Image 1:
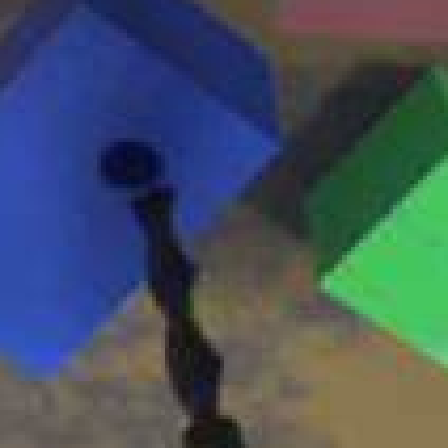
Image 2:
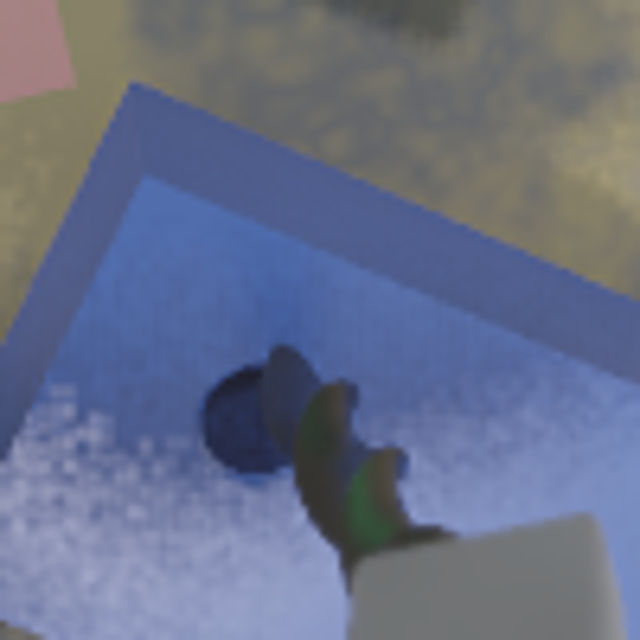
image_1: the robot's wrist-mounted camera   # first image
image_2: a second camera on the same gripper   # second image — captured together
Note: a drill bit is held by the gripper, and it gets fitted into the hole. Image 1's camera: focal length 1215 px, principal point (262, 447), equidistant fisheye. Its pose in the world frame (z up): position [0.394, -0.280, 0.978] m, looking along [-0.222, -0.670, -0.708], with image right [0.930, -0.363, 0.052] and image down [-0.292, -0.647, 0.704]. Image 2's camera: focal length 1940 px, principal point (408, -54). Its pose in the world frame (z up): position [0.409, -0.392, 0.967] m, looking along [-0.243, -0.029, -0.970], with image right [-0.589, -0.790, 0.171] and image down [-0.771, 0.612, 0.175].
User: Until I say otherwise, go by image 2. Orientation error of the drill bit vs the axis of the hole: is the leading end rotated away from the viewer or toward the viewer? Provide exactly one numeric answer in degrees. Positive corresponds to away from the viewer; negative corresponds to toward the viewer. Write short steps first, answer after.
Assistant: If it were straight, the drill bit would be seen about 24° from end-on
It's seen about 15° from end-on
Its back end leans 24 - 15 = 9° toward the viewer, so its leading end points away from the viewer
So: +9
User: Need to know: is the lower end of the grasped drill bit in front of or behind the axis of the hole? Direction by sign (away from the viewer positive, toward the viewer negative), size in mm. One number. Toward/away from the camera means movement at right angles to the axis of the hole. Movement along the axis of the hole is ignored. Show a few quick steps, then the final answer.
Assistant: Image 2: leading end at (297, 385), hole at (259, 424)
Image 1: leading end at (153, 197), hole at (130, 167)
Let g be the gap along the axis, d the offset away from image 2's camera, and s the offset to the right in image 2
s ≈ 3.7 mm
In image 2 it looks -2.1 mm out along the axis: 0.41 g + 0.91 d - 0.03 s = -2.1
In image 1 it looks 4.3 mm out along the axis: 0.52 g + 0.07 d + 0.85 s = 4.3
Solving: g = 2.7 mm, d = -3.4 mm
So: -3.4
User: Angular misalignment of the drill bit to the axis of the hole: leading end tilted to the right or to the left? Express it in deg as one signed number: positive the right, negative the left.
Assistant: -4
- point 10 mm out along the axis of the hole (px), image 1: (128, 204)
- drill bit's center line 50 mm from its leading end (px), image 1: (214, 442)
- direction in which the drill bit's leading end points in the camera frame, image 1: [-0.21, -0.74, 0.64]
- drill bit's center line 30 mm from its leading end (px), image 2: (364, 495)
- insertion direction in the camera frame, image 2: [-0.17, -0.17, 0.97]
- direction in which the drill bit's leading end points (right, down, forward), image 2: [-0.19, -0.01, 0.98]
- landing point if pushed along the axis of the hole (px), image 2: (293, 371)
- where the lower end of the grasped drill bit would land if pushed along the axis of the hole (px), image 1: (154, 188)
